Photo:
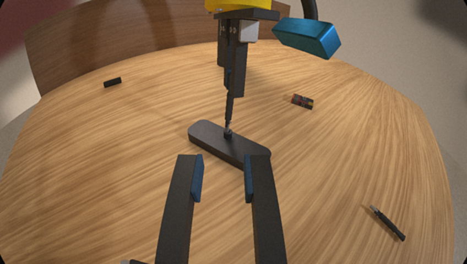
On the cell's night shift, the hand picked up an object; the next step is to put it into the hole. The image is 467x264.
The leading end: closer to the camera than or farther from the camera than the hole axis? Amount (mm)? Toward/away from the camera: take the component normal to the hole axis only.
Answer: 0 mm
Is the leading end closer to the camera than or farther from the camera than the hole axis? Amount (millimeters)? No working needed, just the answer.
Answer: 0 mm
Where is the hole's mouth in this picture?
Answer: (228, 130)
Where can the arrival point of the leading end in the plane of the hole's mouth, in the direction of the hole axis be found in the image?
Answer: (226, 131)
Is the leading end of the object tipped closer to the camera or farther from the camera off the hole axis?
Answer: farther
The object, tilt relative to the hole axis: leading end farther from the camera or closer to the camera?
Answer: farther
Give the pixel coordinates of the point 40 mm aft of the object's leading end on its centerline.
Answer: (229, 102)
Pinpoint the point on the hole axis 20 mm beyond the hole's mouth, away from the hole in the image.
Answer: (228, 116)
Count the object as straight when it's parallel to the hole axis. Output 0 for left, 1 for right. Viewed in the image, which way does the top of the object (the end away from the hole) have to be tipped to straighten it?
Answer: 0
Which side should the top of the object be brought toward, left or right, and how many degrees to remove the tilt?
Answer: Left, 2.2°
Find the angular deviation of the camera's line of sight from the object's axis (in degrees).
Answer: 41.8 degrees
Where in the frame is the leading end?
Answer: (226, 130)
